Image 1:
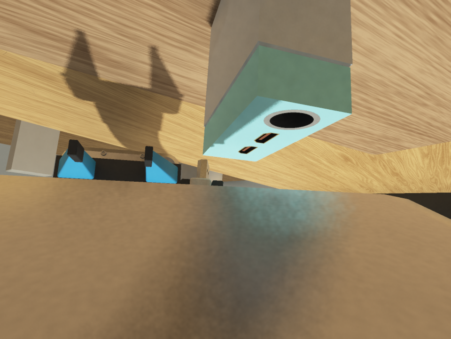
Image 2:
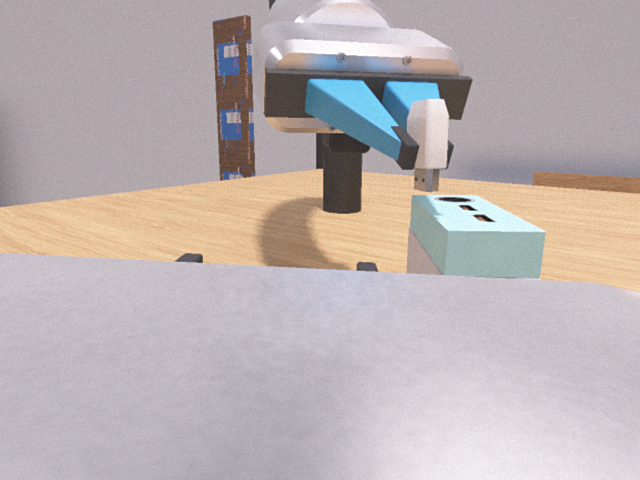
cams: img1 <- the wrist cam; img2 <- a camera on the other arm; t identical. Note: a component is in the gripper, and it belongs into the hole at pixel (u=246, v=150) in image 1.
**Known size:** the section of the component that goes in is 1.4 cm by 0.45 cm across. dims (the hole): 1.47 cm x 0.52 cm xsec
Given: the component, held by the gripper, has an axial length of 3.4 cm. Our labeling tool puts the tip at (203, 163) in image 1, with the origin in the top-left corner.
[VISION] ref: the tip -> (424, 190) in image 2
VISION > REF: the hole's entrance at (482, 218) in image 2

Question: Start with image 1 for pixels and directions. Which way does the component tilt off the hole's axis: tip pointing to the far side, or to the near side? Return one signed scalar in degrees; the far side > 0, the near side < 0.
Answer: 2.3
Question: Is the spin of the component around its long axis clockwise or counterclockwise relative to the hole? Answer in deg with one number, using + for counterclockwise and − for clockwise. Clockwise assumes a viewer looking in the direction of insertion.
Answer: 16.8
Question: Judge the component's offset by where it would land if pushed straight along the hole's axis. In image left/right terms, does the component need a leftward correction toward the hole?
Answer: No
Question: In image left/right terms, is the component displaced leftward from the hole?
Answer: Yes
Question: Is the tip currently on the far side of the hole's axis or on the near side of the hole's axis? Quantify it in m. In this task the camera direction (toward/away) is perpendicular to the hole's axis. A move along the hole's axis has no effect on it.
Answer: 0.0093 m to the near side
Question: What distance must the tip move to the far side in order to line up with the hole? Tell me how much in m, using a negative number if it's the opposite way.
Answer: 0.0093
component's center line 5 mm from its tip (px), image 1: (202, 173)
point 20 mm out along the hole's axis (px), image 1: (245, 188)
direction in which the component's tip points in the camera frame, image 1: [0.06, -0.97, 0.22]
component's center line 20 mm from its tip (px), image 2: (426, 138)
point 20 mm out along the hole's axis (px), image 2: (487, 166)
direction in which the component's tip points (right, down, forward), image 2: [0.01, 0.98, 0.21]
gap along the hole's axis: 0.0100 m
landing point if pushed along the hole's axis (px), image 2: (422, 215)
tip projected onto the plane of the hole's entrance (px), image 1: (205, 142)
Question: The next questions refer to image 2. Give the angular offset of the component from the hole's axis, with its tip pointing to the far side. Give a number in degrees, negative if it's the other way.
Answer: -1.8
